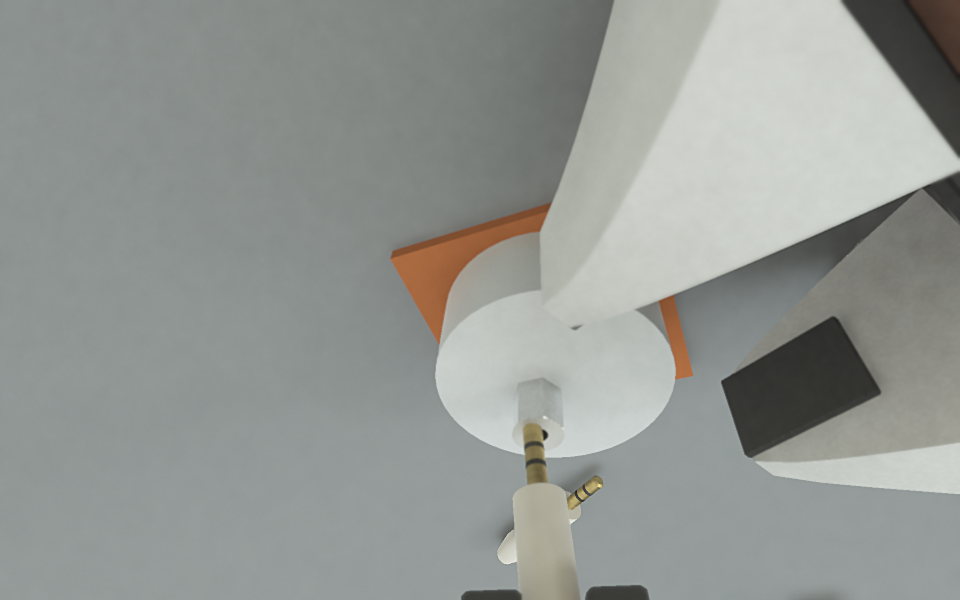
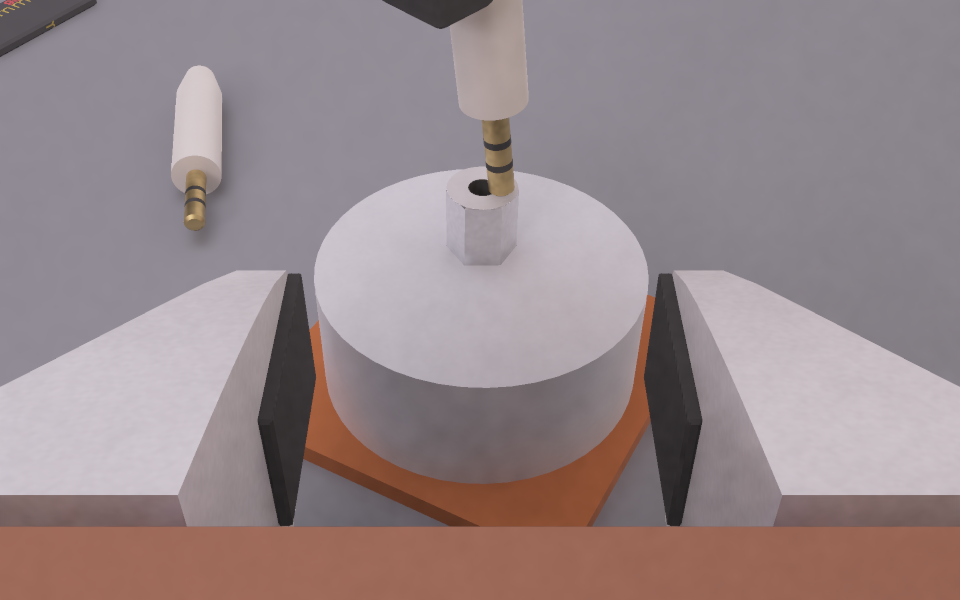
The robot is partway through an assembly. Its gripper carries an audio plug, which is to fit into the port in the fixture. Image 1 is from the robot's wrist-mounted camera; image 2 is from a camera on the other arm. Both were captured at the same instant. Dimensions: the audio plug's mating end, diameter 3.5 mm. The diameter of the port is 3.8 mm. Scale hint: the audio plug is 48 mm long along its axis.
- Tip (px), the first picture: [531, 427]
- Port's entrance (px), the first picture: [538, 435]
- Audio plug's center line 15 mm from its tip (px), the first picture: [539, 503]
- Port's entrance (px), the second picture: [482, 187]
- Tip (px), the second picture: [501, 190]
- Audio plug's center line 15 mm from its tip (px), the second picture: [493, 93]
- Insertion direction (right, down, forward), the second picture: [-0.01, 0.74, 0.67]
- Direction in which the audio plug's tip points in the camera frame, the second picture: [0.09, 0.73, 0.68]
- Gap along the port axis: 0.3 mm
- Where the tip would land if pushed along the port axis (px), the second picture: [501, 192]
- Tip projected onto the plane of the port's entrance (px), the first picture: [531, 425]
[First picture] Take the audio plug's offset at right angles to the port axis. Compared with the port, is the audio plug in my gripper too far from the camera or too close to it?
It's too close to the camera.
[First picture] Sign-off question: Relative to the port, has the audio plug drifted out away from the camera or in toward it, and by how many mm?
In toward the camera, 2.5 mm
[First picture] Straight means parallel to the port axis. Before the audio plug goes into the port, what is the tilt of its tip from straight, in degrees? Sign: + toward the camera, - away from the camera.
+3°
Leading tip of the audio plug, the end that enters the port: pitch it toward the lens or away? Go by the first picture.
Away
